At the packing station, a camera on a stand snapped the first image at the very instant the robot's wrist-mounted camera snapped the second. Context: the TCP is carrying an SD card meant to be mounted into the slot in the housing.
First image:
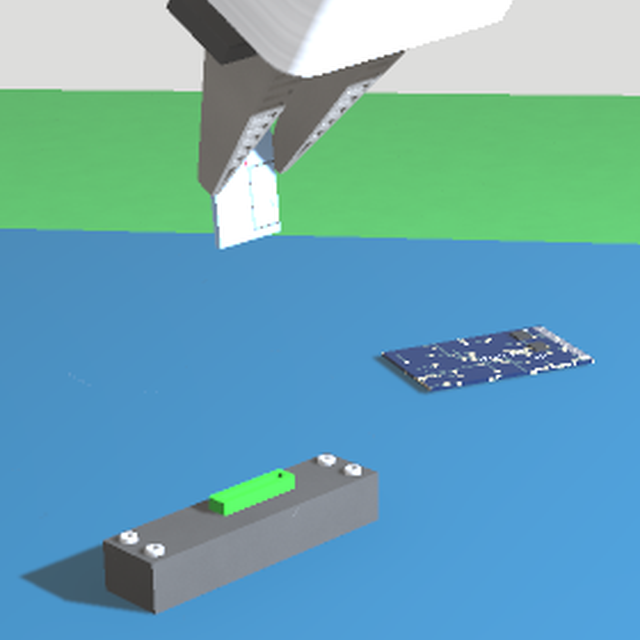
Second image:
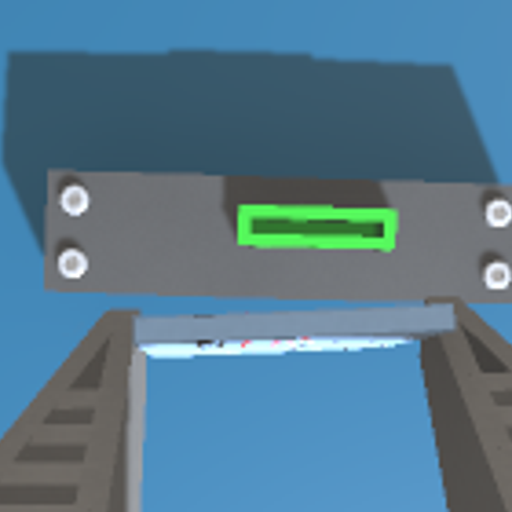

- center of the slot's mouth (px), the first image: (252, 485)
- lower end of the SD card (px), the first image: (248, 239)
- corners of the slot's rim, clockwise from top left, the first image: (218, 496), (278, 472), (285, 475), (224, 499)
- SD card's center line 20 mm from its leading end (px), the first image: (241, 169)
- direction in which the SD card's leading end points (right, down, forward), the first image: [0.10, 0.95, 0.30]
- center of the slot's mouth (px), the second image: (317, 227)
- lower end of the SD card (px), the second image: (269, 342)
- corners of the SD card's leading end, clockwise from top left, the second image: (153, 336), (382, 327), (383, 347), (154, 357)
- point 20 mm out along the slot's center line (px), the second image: (327, 222)
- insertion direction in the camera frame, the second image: [-0.02, 0.04, 1.00]
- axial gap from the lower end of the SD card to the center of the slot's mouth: 84.2 mm
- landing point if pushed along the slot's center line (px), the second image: (252, 308)
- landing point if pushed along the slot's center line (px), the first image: (257, 511)
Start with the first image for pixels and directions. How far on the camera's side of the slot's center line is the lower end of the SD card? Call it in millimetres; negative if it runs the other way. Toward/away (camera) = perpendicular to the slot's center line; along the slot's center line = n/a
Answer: 19.3
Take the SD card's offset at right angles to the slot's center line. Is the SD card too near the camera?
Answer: Yes
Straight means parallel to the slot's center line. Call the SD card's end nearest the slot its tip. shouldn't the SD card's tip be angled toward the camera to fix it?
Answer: no
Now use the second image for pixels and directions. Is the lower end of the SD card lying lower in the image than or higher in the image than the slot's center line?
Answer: lower
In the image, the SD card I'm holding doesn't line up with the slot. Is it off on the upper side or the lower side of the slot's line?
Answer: lower
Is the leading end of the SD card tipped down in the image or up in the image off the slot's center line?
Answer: down
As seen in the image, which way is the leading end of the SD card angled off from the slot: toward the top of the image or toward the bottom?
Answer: bottom
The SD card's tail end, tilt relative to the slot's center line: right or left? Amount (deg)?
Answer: right, 1°
